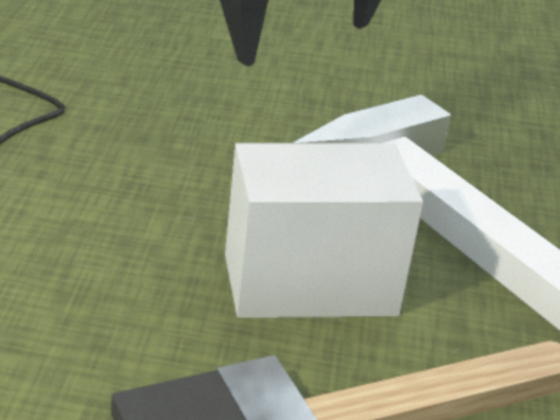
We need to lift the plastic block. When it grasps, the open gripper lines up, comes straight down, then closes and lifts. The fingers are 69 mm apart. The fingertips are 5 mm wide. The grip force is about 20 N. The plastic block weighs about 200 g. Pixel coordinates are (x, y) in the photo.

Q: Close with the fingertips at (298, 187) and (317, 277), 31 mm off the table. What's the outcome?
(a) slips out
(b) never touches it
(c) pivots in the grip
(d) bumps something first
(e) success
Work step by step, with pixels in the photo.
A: Way in: clear.
The fingers overlap it by 32 mm from their tips.
Width at the pads: 47 mm
Once gripped, the pads press on it head-on.
Weight: about 200 g
Center of mass: (317, 229), 5 mm horizontally from the middle of where it's gripped
The pads can hold that.
Answer: e
